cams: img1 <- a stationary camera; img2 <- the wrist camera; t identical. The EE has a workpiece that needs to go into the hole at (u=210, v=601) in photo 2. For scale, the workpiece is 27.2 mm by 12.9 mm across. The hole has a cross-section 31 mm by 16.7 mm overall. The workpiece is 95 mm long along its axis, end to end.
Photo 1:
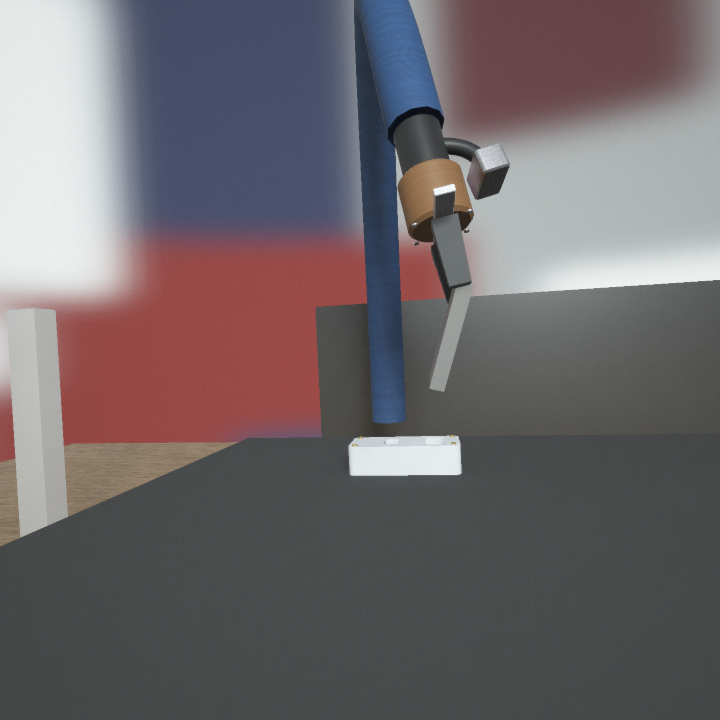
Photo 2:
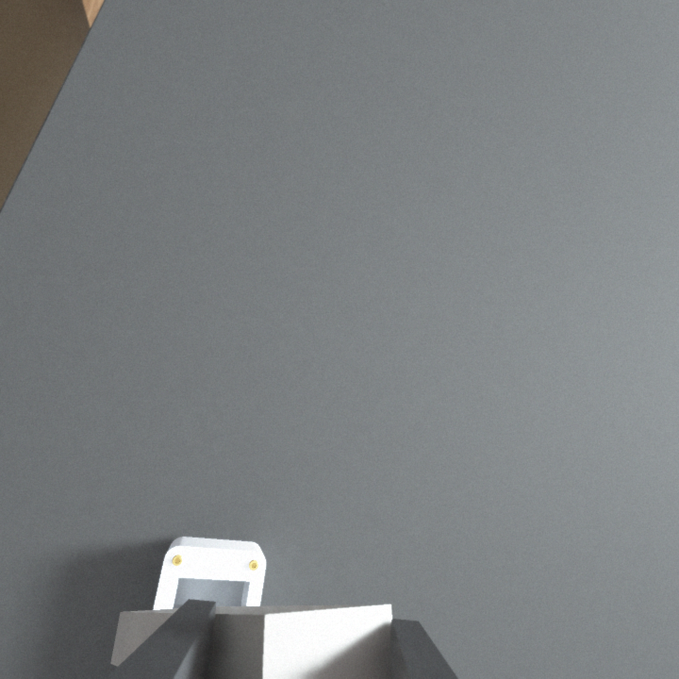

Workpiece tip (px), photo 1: (436, 383)
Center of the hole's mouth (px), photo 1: (434, 440)
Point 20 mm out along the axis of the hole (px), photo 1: (433, 417)
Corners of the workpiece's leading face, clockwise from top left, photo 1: (429, 375), (443, 379), (444, 391), (429, 388)
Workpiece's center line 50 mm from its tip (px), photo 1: (450, 331)
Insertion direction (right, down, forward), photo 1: [0.05, 1.00, 0.02]
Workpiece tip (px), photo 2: (161, 632)
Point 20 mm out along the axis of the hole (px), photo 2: (210, 617)
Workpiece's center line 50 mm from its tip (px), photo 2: (225, 640)
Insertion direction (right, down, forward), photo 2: [-0.28, 0.26, 0.93]
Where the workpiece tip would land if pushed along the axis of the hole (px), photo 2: (174, 590)
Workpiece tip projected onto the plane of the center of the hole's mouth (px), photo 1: (438, 437)

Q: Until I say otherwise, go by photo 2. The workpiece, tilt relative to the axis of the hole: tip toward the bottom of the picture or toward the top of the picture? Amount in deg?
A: Down, 13°

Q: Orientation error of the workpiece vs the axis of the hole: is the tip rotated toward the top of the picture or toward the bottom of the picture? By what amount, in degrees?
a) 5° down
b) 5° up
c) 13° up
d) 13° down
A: d

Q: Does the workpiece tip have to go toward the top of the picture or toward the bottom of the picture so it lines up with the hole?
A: Down

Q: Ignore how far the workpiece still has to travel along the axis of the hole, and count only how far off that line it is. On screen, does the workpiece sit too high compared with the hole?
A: Yes

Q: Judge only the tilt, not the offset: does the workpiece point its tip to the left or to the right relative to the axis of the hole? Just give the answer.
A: Left

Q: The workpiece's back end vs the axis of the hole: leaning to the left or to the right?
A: Right

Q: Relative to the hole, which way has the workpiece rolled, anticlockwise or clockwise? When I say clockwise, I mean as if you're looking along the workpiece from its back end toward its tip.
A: Anticlockwise

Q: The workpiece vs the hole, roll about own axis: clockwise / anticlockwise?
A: Anticlockwise

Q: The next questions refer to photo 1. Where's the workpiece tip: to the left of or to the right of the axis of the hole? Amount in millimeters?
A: Right, 3.6 mm
